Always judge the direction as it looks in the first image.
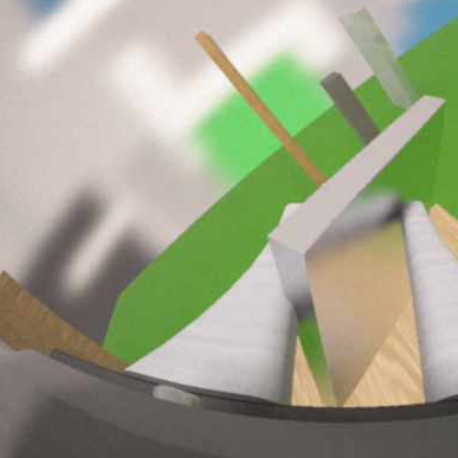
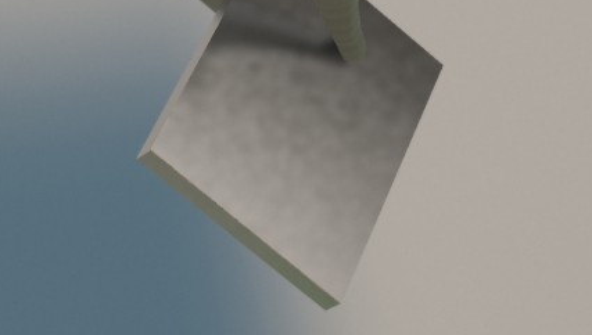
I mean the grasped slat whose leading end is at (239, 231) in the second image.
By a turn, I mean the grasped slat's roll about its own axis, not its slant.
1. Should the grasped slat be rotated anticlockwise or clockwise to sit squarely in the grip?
Anticlockwise
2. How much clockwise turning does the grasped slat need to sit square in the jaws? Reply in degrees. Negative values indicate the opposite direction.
-31
